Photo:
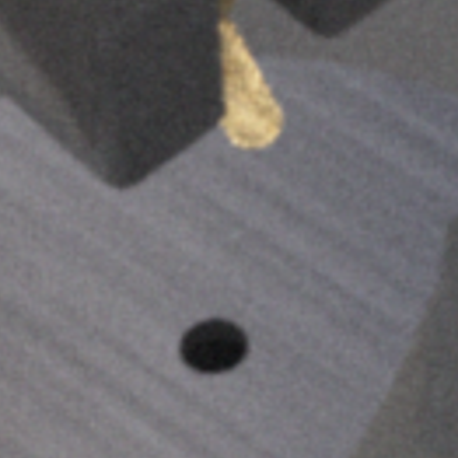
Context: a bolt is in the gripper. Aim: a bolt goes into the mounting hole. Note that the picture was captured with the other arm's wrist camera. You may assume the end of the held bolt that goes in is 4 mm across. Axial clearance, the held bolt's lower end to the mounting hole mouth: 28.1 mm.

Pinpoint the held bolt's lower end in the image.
(255, 124)
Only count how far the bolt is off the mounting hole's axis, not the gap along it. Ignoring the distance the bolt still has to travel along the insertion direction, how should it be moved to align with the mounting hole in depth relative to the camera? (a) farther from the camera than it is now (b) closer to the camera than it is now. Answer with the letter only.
a
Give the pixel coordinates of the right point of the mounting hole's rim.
(249, 341)
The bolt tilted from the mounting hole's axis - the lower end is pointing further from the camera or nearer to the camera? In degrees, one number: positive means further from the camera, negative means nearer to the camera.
10.5
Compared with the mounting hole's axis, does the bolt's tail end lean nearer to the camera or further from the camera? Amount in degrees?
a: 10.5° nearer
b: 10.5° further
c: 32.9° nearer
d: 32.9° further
a
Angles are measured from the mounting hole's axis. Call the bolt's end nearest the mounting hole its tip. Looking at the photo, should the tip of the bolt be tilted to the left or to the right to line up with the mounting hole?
To the left.
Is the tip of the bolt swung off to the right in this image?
Yes.
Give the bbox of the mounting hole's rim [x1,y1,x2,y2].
[179, 318, 249, 375]
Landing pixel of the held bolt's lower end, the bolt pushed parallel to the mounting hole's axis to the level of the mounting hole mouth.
(283, 363)
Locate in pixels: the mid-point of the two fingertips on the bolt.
(197, 11)
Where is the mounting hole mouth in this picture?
(214, 346)
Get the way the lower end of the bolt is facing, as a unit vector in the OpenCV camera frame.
[0.17, 0.40, 0.90]
